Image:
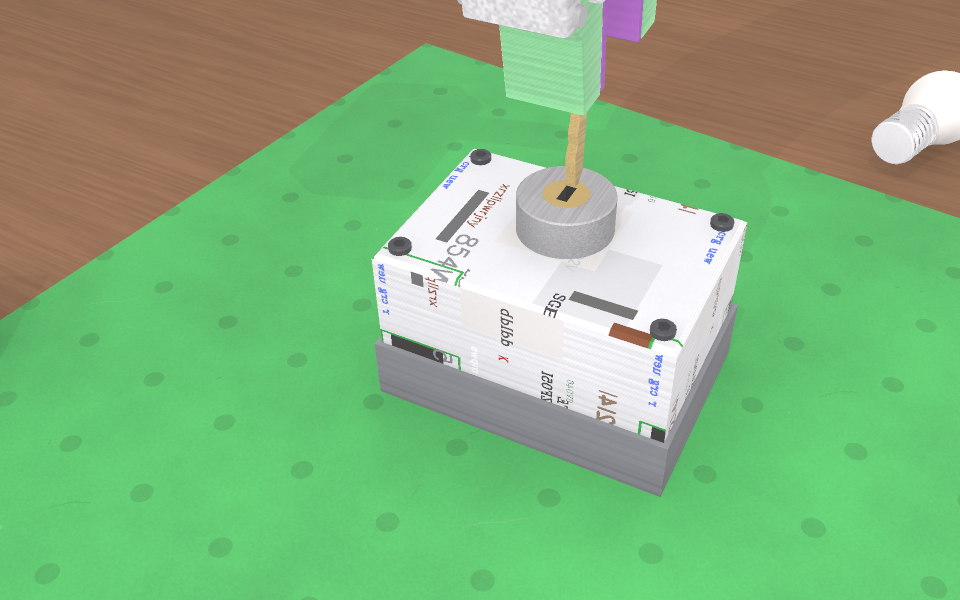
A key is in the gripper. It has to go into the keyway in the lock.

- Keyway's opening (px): (566, 193)
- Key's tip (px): (571, 184)
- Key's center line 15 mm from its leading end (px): (576, 128)
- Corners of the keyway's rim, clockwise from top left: (566, 185), (577, 188), (566, 202), (555, 199)
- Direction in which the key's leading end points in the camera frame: [-0.03, 0.87, 0.49]
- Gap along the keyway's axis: 4.2 mm
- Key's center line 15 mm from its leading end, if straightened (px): (574, 134)
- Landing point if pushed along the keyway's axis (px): (571, 197)
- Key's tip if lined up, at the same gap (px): (567, 180)
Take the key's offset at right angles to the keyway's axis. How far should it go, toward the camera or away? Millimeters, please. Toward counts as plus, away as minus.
-1.8 mm
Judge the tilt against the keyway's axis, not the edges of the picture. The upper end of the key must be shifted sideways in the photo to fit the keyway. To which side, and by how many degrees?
Left, 2°
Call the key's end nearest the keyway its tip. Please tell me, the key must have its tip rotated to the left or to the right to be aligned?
To the right.
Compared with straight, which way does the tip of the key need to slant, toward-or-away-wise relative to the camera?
Away from the camera
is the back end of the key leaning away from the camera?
yes
